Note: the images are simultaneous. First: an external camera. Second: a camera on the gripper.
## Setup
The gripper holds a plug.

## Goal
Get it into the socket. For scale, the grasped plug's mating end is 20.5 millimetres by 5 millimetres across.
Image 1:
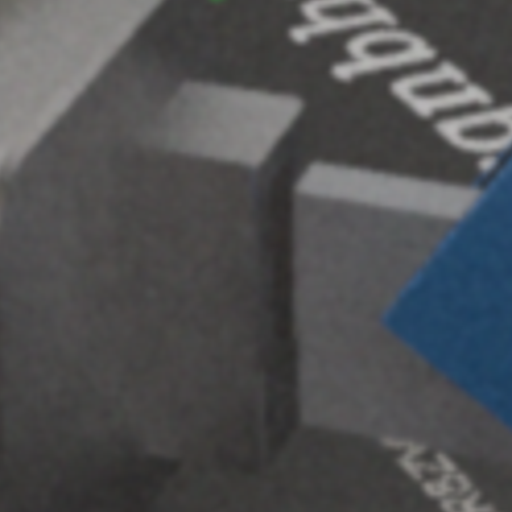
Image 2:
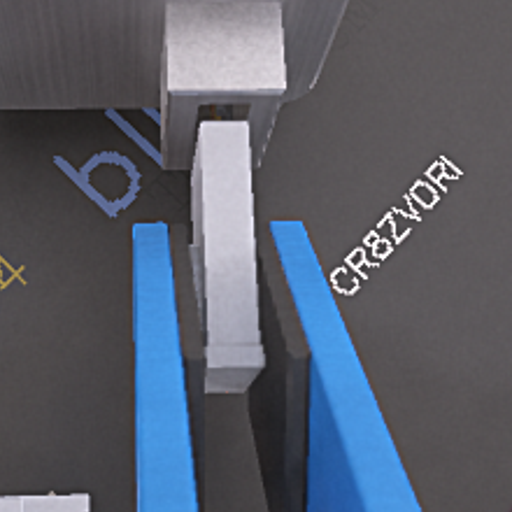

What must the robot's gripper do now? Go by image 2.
It's lined up and straight, so guide it straight in.
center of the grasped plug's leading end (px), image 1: [304, 292]
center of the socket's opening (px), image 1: [284, 287]
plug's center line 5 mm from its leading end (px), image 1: [364, 303]
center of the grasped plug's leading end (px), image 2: [217, 149]
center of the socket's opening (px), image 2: [218, 135]
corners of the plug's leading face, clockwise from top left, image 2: [200, 120], [248, 119], [232, 174], [191, 175]
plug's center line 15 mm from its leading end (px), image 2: [223, 283]
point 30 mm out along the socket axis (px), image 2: [229, 411]
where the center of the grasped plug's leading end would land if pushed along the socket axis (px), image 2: [217, 135]
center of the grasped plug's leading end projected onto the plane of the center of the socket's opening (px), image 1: [284, 288]

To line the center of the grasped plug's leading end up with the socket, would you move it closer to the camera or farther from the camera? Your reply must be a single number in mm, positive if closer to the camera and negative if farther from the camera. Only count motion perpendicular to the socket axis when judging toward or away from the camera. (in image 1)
0

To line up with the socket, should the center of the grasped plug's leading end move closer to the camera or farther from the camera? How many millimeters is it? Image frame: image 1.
0 mm
